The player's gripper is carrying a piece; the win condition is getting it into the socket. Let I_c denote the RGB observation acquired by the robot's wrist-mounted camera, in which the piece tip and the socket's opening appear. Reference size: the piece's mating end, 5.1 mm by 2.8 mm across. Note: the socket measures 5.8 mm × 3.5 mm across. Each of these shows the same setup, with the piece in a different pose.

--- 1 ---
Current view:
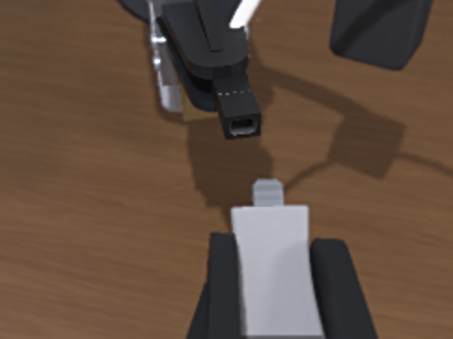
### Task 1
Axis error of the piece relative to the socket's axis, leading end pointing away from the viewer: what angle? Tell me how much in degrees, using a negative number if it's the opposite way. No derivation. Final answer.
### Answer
-1
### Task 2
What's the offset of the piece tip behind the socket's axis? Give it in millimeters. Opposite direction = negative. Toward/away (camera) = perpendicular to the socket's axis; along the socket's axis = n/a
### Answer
-11.9
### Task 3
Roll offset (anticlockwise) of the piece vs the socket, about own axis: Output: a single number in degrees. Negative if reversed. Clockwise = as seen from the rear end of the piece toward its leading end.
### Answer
2

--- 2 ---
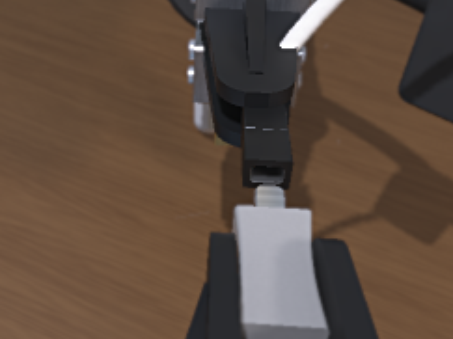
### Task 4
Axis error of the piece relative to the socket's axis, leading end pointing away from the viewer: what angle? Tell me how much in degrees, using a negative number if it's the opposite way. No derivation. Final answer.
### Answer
0
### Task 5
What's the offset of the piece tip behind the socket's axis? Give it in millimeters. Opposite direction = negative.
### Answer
0.0
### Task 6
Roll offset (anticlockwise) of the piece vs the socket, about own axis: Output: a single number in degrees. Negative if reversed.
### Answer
0

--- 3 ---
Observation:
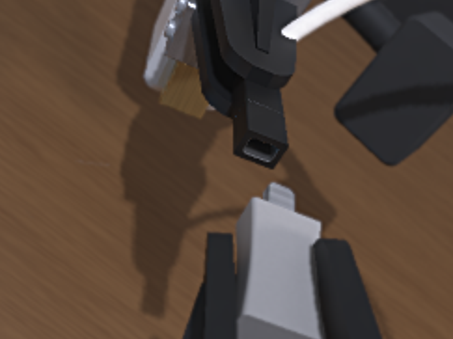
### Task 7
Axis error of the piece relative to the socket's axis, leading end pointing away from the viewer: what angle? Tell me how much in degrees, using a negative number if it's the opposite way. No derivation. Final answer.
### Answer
2
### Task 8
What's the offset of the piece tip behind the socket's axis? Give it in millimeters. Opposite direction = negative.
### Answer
1.4
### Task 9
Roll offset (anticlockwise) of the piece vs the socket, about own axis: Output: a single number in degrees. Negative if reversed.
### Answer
3

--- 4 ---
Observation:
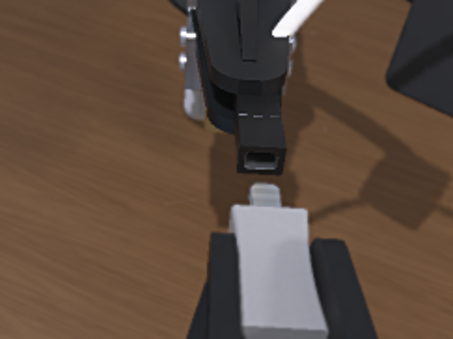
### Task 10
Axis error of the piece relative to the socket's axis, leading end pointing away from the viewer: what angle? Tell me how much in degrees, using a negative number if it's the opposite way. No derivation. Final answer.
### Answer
0
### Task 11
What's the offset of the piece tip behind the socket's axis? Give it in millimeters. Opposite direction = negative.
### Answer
0.0
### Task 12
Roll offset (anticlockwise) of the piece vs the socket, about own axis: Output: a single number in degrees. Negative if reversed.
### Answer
0

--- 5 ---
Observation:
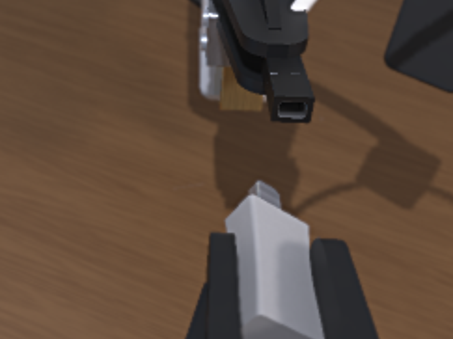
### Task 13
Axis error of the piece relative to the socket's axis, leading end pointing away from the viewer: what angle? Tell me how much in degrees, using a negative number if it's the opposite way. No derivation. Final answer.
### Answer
-1
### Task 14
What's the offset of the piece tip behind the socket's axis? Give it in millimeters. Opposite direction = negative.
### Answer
-3.3
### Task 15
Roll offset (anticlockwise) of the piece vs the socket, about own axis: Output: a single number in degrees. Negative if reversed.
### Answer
-31

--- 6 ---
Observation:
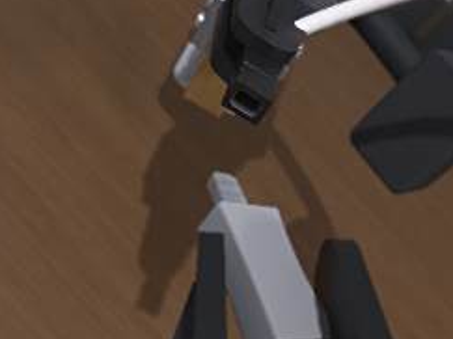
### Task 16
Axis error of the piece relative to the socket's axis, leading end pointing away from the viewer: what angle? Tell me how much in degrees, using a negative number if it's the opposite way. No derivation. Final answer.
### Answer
-13
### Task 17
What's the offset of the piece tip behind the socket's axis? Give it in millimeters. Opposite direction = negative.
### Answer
2.8
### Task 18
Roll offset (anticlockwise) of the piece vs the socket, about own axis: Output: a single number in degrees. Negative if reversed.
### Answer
0

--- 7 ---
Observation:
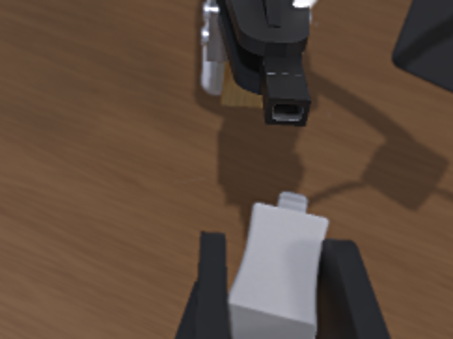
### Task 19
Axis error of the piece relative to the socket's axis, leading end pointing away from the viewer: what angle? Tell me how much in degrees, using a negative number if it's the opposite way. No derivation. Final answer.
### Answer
9
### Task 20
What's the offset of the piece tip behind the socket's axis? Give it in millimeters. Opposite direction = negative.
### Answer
2.0
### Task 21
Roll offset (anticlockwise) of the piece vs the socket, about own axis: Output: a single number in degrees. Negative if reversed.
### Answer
-1

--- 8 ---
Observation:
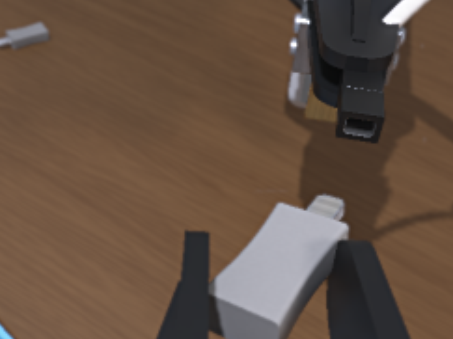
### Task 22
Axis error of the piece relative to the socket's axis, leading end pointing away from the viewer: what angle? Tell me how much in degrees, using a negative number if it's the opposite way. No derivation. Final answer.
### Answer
5
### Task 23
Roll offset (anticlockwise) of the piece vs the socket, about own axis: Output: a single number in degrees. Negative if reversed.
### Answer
7
